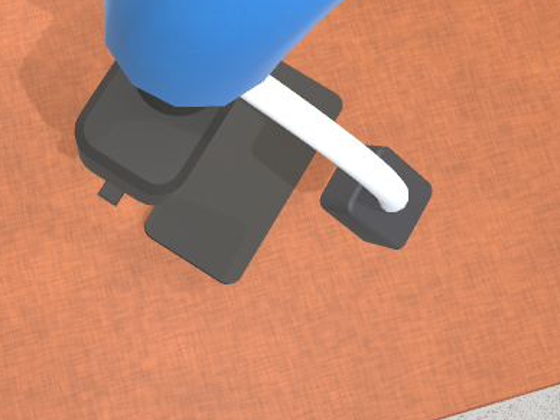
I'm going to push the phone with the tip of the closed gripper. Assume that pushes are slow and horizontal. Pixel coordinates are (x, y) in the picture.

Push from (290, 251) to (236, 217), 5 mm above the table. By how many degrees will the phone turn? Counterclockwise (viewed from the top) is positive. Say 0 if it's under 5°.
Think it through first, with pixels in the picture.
In the picture, it goes mostly left.
The center of mass is at (244, 165).
The push's line passes below the center of mass.
Pushing left, below the center of mass, turns it clockwise.
Answer: -16
